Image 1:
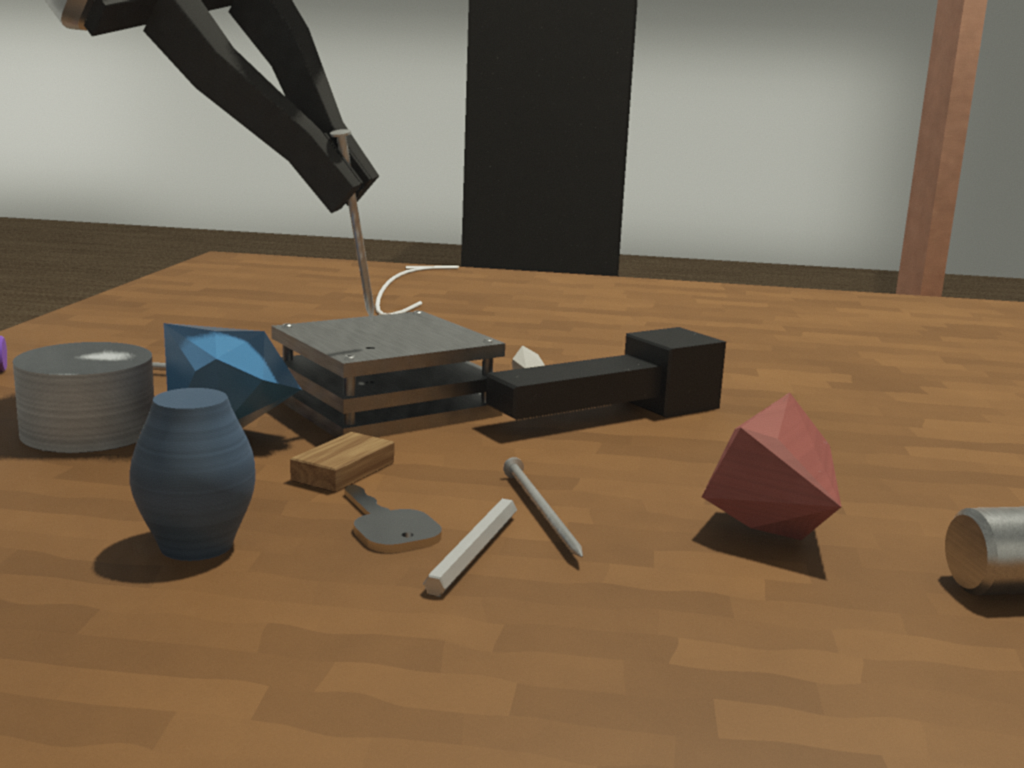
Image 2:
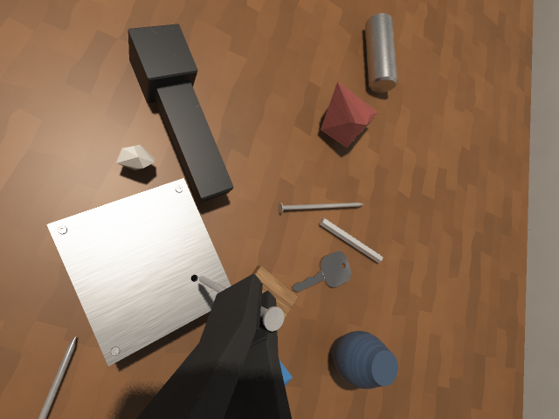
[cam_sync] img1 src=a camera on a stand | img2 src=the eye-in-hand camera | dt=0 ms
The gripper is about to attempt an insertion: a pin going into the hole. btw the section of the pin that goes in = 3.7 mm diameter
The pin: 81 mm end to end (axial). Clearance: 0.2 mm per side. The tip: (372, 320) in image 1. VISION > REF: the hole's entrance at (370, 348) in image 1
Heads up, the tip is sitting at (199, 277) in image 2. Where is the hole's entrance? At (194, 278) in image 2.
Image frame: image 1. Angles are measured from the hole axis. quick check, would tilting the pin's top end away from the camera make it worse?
no

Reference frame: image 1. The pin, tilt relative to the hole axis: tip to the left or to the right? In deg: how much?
9.1° right

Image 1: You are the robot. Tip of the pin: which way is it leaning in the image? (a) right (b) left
a
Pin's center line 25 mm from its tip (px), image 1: (362, 265)
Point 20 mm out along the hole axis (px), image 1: (370, 302)
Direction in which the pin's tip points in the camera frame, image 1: [0.10, 0.89, 0.45]
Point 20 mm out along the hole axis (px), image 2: (200, 278)
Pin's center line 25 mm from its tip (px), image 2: (215, 286)
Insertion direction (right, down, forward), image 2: [-0.39, 0.18, 0.90]
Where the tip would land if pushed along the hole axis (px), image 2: (195, 277)
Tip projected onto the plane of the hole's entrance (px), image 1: (371, 348)

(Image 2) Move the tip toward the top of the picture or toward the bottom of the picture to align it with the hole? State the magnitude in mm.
1 mm down
